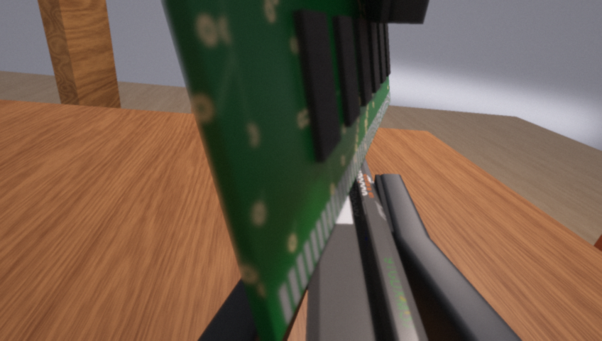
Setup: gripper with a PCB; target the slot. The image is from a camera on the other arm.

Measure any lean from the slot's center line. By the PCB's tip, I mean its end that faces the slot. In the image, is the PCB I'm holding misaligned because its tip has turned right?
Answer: Yes

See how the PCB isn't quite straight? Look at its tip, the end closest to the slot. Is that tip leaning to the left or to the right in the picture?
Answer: Right

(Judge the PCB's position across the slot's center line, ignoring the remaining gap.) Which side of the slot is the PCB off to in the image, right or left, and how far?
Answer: Right, 3.0 mm

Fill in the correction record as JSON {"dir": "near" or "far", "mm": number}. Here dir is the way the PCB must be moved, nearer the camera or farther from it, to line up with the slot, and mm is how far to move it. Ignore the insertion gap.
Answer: {"dir": "far", "mm": 12.0}

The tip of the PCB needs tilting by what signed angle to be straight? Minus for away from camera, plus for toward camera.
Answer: -3°

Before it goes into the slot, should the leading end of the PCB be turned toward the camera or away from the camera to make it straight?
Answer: away

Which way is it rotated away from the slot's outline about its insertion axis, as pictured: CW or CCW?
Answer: CW
